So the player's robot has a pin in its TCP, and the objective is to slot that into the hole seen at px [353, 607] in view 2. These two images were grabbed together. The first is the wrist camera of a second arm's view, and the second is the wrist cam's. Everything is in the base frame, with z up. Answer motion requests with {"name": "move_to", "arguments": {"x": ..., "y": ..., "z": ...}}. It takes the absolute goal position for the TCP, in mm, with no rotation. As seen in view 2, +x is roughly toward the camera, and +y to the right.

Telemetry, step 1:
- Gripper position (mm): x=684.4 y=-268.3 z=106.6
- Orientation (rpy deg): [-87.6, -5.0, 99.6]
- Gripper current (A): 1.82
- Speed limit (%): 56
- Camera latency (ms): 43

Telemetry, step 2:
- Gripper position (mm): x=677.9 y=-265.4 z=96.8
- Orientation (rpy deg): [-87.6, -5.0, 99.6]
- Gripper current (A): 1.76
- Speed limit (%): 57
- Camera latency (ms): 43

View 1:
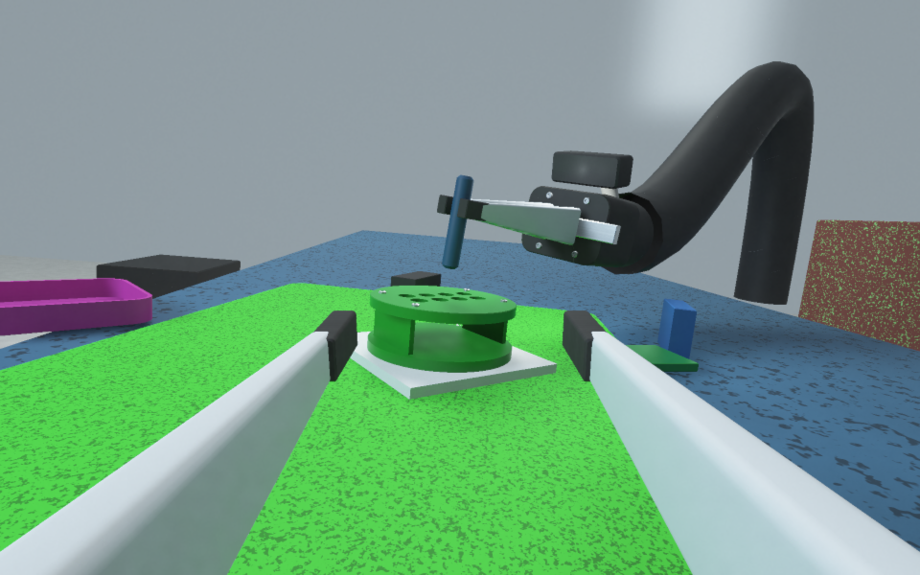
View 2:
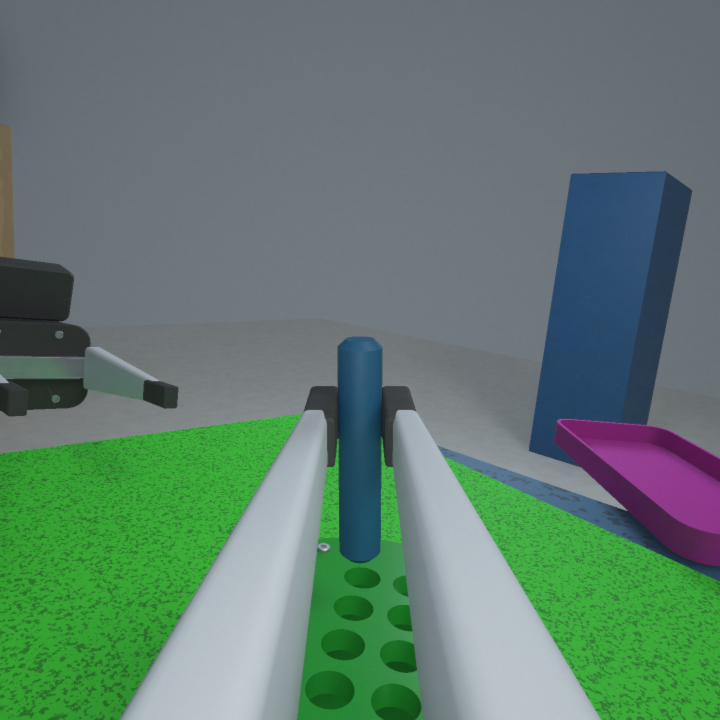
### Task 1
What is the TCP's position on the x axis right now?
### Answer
677.9 mm

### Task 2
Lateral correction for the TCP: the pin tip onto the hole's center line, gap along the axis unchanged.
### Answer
{"name": "move_to", "arguments": {"x": 671.8, "y": -266.5, "z": 96.8}}
